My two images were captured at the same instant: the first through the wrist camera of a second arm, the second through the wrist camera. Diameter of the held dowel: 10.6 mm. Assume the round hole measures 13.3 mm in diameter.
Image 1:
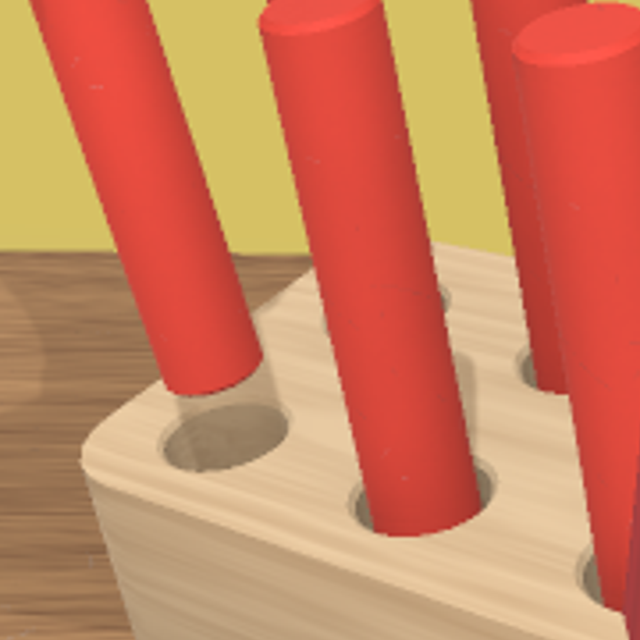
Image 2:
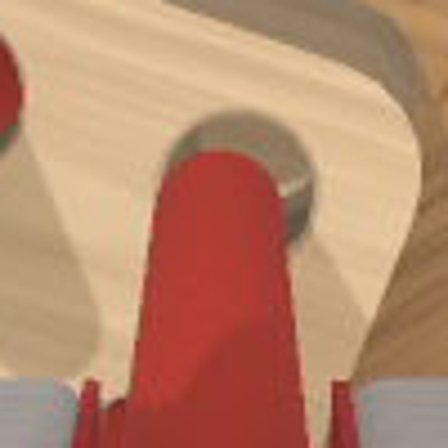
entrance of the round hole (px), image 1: (224, 432)
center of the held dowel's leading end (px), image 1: (215, 374)
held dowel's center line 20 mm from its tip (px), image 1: (155, 196)
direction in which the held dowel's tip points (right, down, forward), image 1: [0.31, 0.85, 0.43]
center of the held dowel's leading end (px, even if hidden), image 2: (217, 213)
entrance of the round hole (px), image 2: (235, 194)
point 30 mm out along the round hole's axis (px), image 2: (192, 287)
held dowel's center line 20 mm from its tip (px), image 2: (216, 289)
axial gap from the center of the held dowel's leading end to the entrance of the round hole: 7.1 mm
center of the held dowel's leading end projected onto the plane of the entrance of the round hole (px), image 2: (226, 194)
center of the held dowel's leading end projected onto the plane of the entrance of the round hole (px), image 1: (231, 432)
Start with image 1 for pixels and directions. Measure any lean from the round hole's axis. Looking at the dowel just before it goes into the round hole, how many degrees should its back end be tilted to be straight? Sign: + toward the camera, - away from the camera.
+5.6°
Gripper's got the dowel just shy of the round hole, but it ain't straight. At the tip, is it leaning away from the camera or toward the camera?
Toward
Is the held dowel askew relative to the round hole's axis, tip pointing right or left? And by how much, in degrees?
3.6° right
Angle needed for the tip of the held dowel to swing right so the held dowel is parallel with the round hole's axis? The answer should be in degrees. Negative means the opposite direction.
-3.6
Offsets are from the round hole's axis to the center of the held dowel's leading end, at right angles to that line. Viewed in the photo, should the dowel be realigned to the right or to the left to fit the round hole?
Left
